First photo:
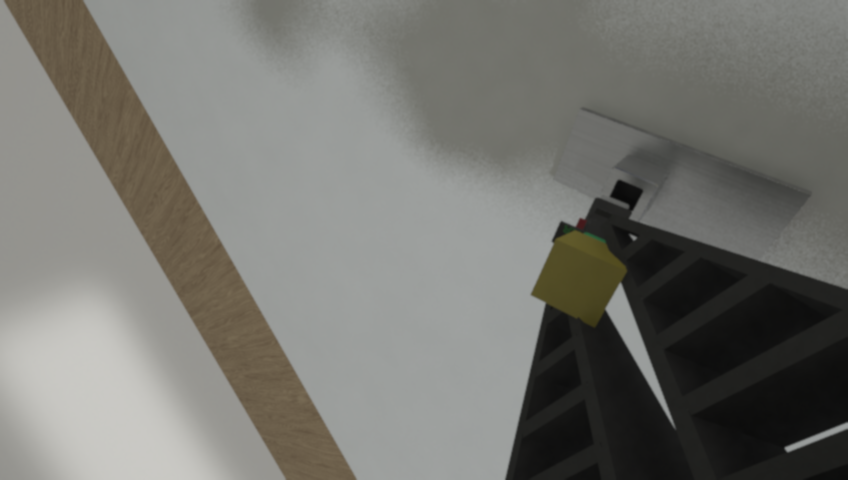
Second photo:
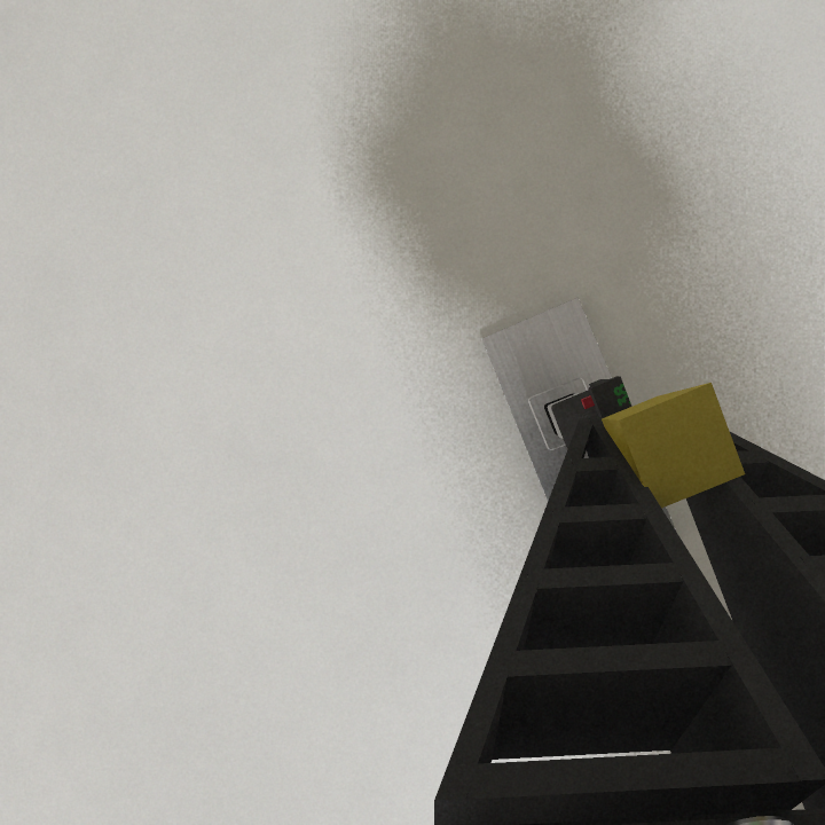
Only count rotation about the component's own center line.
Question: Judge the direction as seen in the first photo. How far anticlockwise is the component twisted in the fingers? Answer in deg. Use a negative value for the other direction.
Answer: 20.0
